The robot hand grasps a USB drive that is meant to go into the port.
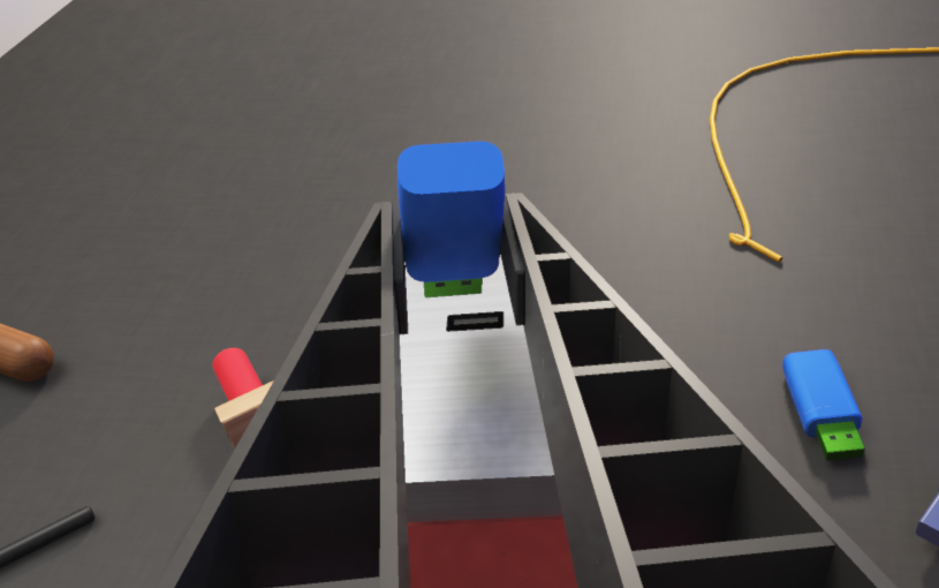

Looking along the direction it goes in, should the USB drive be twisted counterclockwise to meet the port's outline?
No.
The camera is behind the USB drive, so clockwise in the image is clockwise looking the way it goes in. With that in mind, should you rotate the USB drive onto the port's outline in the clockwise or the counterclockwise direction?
Rotate it in the clockwise direction.
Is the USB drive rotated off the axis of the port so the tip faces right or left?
left
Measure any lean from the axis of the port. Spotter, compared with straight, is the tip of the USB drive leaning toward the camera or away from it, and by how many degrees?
Away from the camera, 20°
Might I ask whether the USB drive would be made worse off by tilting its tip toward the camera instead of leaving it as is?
No
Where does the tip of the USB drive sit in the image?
x=452, y=286
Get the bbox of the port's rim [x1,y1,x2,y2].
[445, 310, 504, 332]
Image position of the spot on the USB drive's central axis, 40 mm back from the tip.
x=451, y=177
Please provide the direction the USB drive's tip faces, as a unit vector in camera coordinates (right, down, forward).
[-0.04, 0.45, 0.89]
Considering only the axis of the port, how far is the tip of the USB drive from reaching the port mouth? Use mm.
11.0 mm
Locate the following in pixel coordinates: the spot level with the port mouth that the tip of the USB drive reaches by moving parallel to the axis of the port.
x=460, y=323
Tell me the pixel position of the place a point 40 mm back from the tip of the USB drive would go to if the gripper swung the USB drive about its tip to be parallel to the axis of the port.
x=415, y=126
